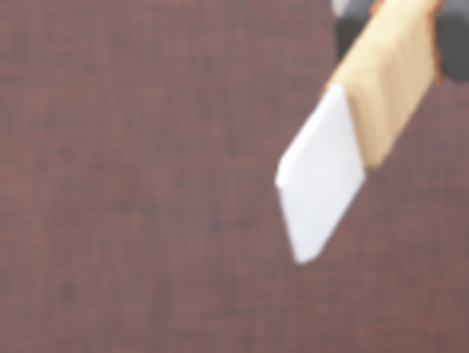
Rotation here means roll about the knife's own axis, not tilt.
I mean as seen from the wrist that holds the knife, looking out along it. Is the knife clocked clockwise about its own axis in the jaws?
yes
